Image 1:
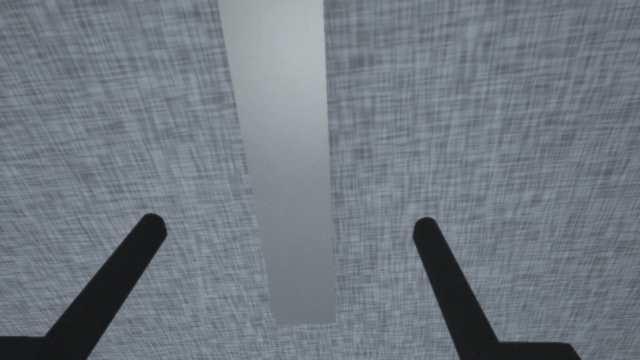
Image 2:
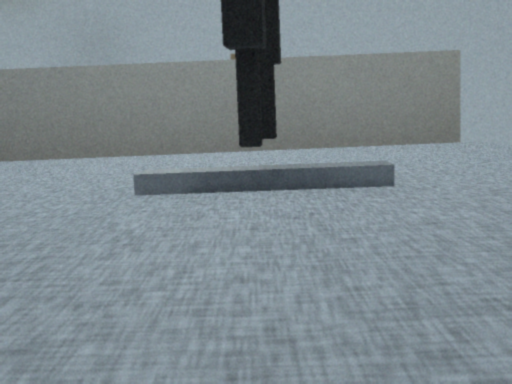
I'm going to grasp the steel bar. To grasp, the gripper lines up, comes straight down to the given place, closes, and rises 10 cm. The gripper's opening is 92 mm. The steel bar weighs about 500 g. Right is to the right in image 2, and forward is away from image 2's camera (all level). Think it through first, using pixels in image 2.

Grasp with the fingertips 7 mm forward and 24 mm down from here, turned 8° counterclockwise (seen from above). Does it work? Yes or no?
Open fingertips: (259, 173) and (266, 188)
Their height above the table: 4 mm
Way in: clear.
The fingers overlap it by 9 mm from their tips.
Width at the pads: 32 mm
Once gripped, the pads press on it head-on.
Weight: about 500 g
Center of mass: (263, 177), 1 mm horizontally from the middle of where it's gripped
The pads can hold that.
Answer: Yes
